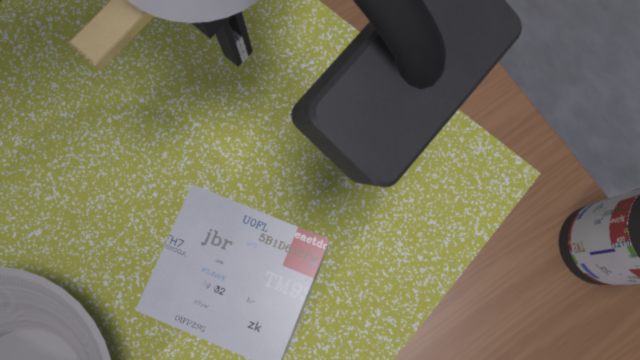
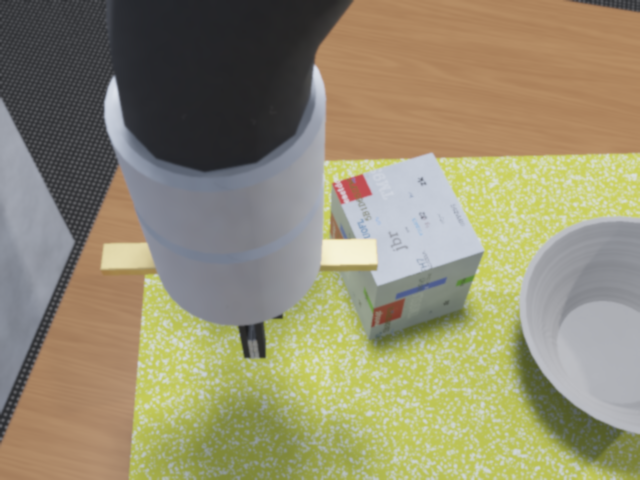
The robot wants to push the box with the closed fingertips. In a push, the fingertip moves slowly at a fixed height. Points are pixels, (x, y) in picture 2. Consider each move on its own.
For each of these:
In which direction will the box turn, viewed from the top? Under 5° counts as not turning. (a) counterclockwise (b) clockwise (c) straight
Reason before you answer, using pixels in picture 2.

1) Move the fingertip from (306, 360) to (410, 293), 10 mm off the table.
Center of mass: (399, 248)
Looking along the push, its line passes 19 mm right of the center of mass.
Pushing on the right turns it counterclockwise.
Answer: a

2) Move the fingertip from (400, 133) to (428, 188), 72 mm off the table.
Center of mass: (399, 248)
Looking along the push, its line passes 22 mm left of the center of mass.
Pushing on the left turns it clockwise.
Answer: b

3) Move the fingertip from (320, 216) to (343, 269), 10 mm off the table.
Center of mass: (399, 248)
Looking along the push, its line passes 32 mm right of the center of mass.
Pushing on the right turns it counterclockwise.
Answer: a
